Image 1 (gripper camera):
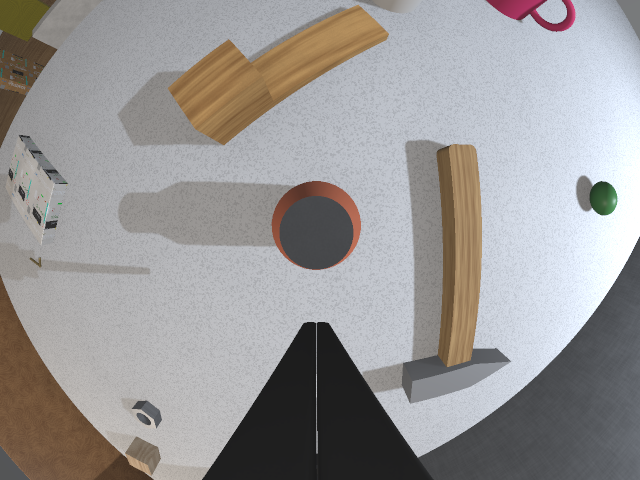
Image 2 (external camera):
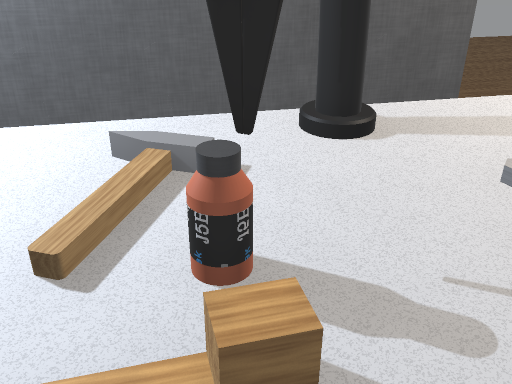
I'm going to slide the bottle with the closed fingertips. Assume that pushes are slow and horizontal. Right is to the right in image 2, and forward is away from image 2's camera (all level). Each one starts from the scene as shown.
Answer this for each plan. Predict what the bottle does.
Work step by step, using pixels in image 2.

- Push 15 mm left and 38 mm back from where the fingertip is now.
Center of mass: (220, 218)
Path: (244, 133) to (218, 155)
The push is 85 mm up, and the edge of the base is 21 mm past the center of mass.
Tipping takes table friction over about 0.2, and most tables have more.
Answer: It starts to tip over.

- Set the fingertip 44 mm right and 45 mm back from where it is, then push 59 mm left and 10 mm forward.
Center of mass: (220, 218)
Path: (315, 160) to (219, 153)
The push is 85 mm up, and the edge of the base is 22 mm past the center of mass.
Tipping takes table friction over about 0.3, and most tables have more.
Answer: It starts to tip over.
